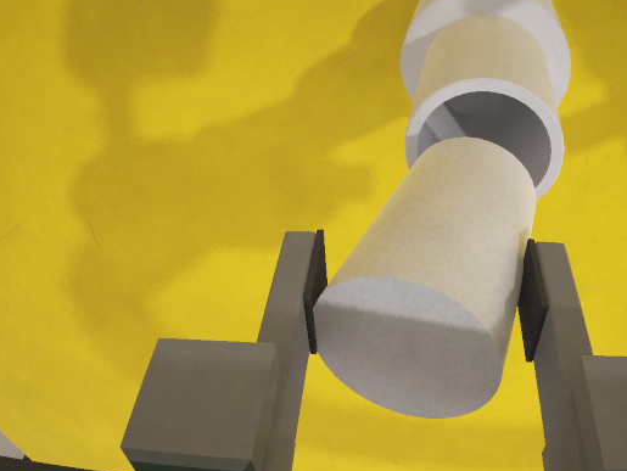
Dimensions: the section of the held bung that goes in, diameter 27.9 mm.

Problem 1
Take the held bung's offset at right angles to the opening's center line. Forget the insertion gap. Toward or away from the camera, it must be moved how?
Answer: Toward the camera

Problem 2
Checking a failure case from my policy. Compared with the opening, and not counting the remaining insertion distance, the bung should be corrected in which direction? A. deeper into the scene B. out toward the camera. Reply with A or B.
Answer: B

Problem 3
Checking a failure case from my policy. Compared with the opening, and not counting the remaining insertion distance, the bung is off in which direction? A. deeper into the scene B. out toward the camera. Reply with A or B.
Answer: A

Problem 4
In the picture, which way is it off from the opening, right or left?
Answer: left

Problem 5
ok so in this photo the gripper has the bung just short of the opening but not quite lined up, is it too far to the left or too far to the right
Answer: too far to the left

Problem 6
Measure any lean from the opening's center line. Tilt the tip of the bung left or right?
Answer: Left
